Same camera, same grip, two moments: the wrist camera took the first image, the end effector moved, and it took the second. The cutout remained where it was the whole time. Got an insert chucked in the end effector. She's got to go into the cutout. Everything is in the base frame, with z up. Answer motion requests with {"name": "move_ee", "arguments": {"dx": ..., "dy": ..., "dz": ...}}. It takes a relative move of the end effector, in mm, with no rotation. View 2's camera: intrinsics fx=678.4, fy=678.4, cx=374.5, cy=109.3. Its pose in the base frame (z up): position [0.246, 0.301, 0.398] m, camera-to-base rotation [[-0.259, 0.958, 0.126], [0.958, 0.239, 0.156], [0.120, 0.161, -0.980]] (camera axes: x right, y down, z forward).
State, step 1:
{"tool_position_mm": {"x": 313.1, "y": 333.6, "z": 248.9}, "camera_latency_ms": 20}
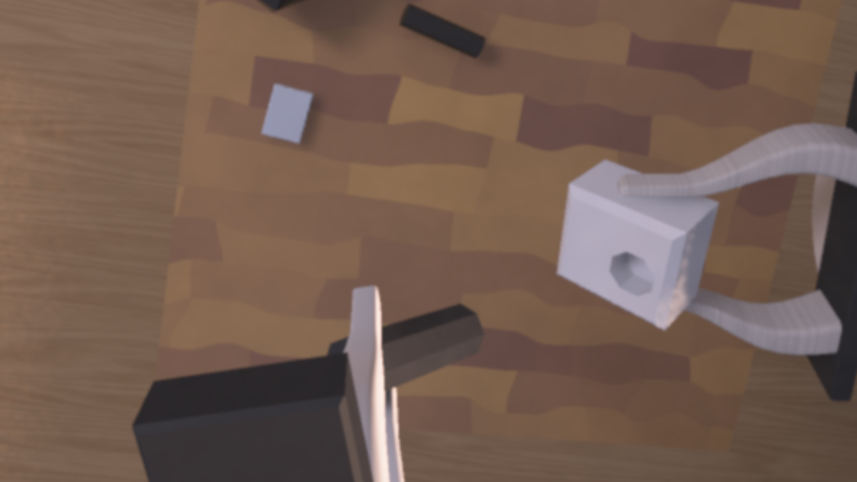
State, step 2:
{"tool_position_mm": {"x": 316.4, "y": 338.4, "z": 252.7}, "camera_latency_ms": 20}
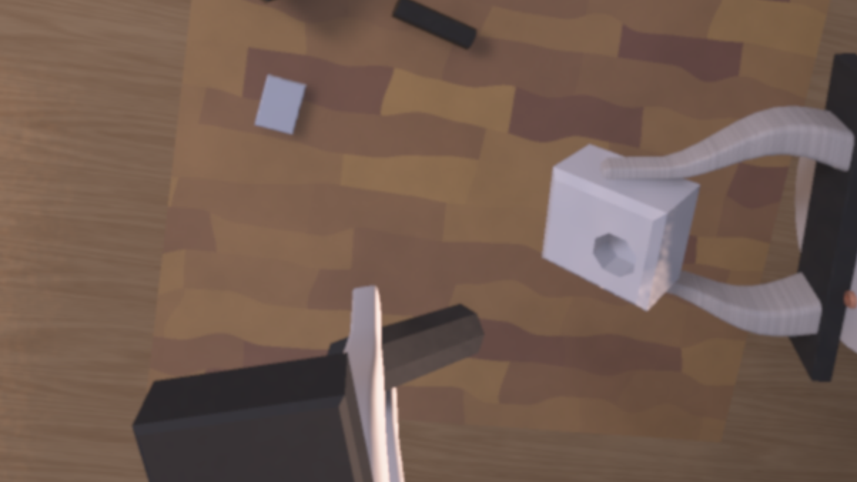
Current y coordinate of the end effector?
338.4
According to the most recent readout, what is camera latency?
20 ms
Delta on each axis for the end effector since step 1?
{"x": 3.3, "y": 4.8, "z": 3.8}
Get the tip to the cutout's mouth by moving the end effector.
{"name": "move_ee", "arguments": {"dx": -22.4, "dy": 47.6, "dz": -22.4}}
